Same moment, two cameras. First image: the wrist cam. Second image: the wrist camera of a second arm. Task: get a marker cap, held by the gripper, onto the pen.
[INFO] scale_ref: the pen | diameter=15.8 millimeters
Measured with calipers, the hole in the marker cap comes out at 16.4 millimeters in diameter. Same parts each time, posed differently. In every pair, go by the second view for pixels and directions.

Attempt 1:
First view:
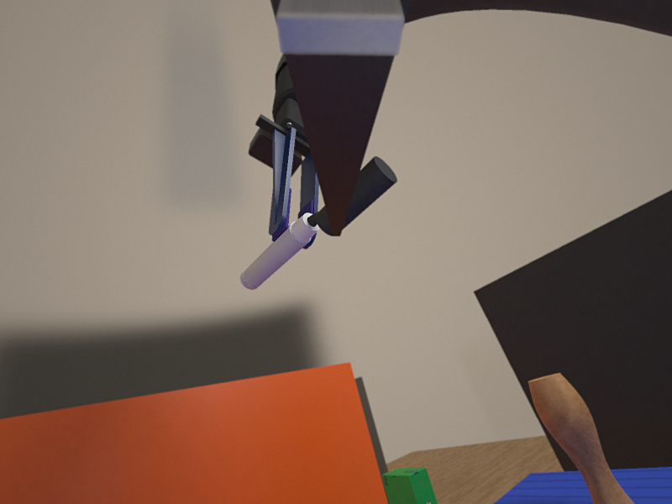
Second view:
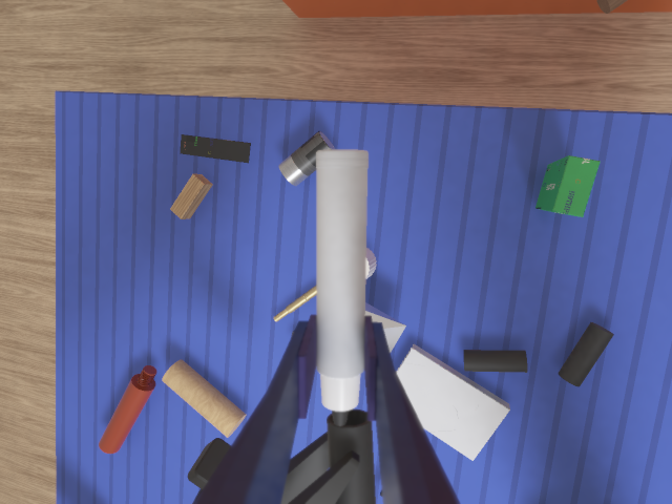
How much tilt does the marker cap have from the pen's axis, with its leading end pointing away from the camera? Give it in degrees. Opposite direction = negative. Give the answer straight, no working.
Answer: 7
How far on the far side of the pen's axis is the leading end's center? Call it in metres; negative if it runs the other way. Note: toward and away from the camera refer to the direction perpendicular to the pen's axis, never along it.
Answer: 0.0089
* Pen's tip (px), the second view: [339, 422]
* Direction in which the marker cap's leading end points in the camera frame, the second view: [-0.05, -1.00, -0.04]

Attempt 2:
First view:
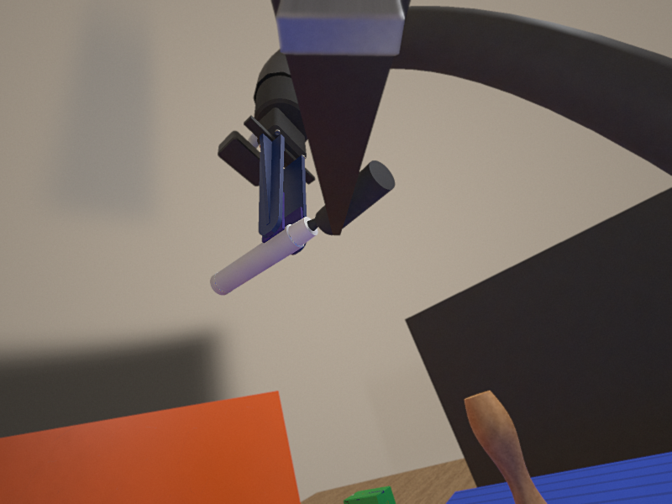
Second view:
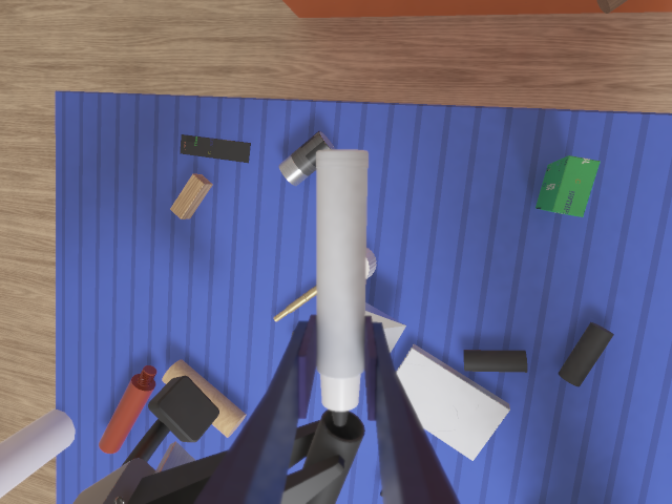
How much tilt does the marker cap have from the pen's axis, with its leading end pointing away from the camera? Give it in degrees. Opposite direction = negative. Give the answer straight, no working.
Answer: -11
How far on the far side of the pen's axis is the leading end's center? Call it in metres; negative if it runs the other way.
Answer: 0.0047
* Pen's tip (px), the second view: [339, 422]
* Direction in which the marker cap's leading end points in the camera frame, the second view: [0.29, -0.89, -0.34]

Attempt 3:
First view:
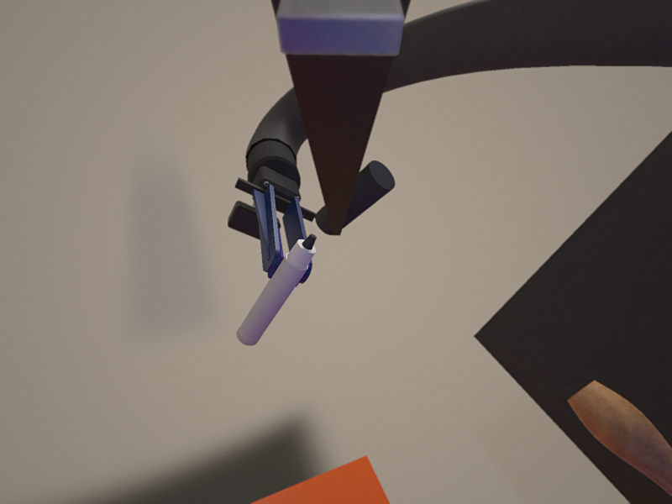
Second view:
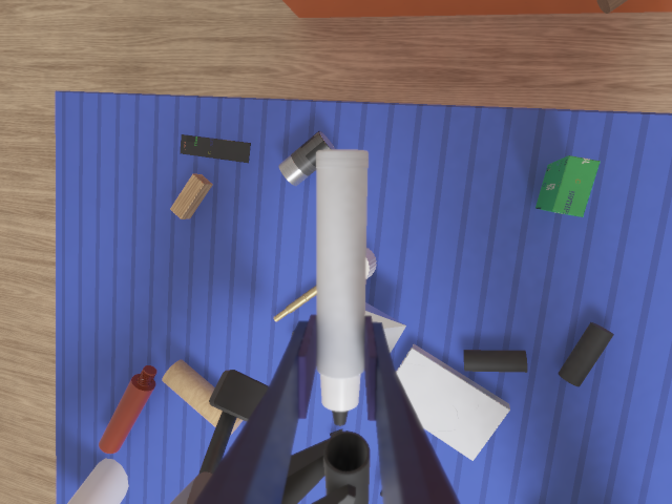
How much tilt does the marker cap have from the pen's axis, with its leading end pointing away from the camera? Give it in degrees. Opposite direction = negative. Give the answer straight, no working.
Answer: -25
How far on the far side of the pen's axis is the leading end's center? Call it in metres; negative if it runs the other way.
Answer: 0.0002
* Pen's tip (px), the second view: [339, 422]
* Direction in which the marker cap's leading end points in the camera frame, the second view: [-0.03, -0.82, -0.57]

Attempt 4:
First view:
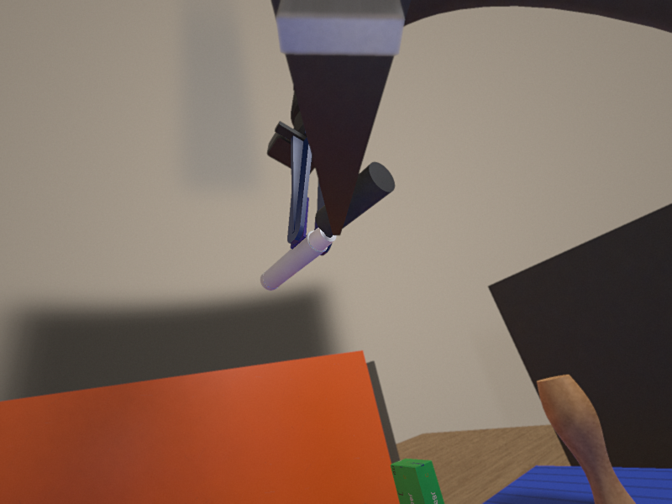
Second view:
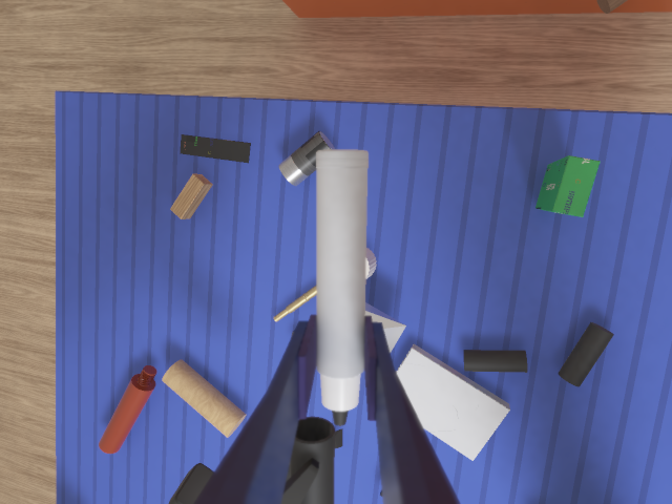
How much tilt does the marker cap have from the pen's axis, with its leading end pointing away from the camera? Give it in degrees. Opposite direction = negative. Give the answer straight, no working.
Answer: -2
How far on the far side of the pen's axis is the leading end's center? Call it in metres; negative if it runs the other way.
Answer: 0.0065
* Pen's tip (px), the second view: [339, 422]
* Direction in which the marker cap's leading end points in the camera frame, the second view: [0.01, -0.98, -0.21]

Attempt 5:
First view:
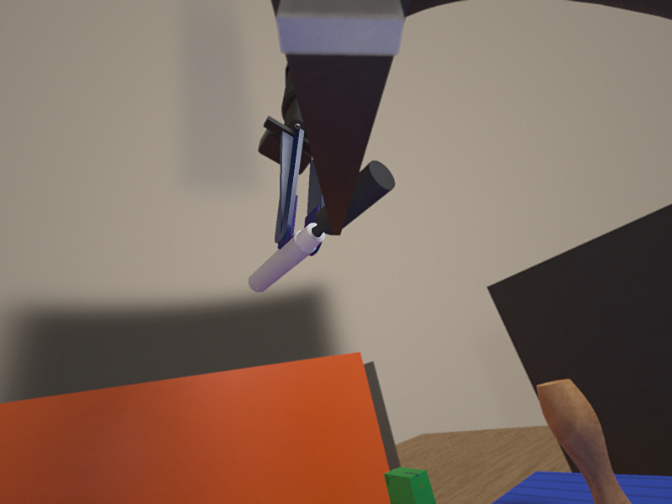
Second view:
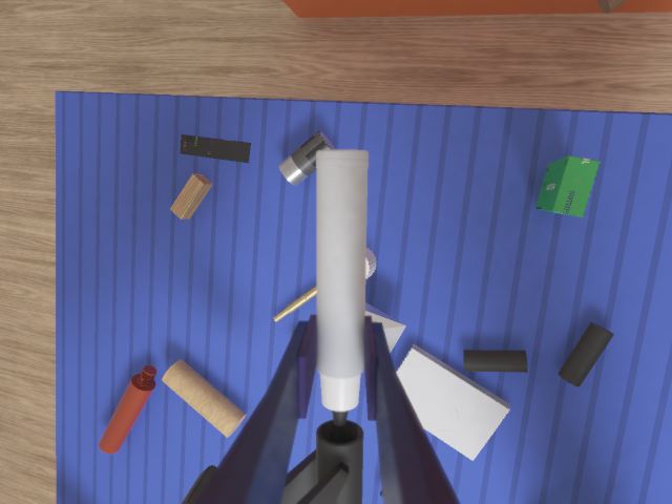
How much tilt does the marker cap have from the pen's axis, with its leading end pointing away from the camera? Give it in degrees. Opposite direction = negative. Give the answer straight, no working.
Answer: 0
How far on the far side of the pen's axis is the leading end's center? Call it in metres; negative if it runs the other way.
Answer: 0.0000
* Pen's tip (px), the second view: [339, 422]
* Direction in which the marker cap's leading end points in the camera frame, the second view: [0.01, -0.99, -0.17]
